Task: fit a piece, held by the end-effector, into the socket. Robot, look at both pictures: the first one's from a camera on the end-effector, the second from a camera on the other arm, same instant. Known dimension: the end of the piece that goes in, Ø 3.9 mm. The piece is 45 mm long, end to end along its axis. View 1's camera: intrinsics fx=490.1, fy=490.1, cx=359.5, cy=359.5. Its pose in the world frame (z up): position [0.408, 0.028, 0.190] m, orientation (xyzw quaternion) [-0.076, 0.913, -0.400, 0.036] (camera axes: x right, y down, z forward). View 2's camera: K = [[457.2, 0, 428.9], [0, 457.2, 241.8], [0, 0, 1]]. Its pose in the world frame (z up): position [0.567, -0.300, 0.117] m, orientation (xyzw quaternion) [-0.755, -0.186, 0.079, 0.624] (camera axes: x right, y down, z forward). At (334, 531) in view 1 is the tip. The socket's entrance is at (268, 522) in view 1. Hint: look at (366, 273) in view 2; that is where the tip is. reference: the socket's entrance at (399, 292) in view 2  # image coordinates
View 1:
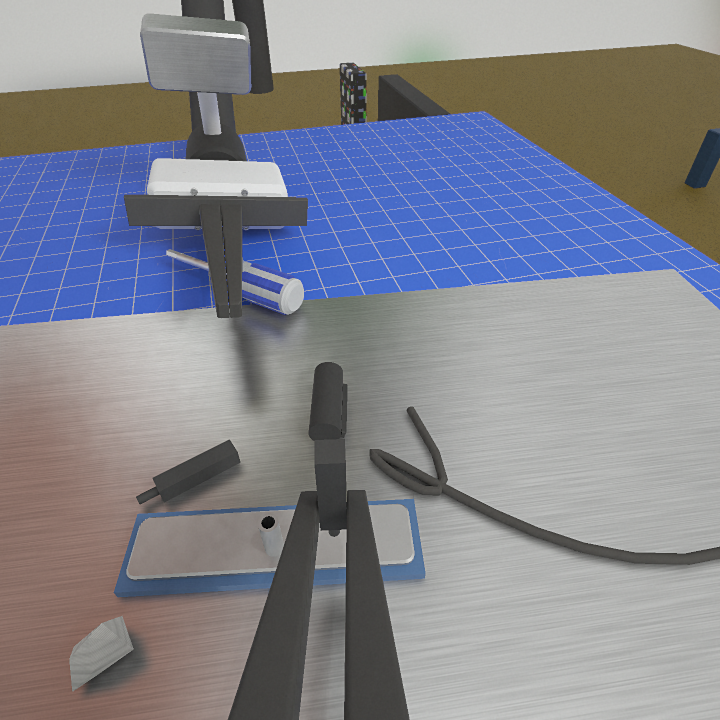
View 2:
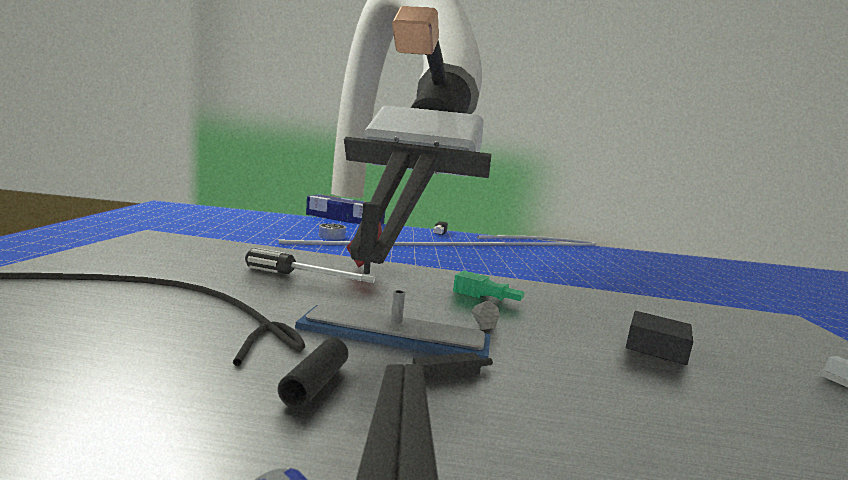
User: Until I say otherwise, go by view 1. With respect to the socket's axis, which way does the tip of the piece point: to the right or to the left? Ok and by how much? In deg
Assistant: Left, 0.8 degrees

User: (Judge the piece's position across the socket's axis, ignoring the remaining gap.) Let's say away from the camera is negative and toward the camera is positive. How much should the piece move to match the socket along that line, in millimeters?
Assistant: -13 mm

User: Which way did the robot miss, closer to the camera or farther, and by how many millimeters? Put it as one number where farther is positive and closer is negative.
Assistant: -13 mm

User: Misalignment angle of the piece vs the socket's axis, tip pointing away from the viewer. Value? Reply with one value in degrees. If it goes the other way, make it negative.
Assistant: -0.1
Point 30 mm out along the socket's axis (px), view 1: (255, 474)
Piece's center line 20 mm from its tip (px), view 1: (332, 499)
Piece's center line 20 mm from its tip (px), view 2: (368, 242)
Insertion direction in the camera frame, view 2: [-0.11, 0.97, 0.21]
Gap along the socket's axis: 6 mm
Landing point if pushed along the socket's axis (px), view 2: (365, 282)
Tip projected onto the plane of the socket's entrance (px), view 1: (335, 540)
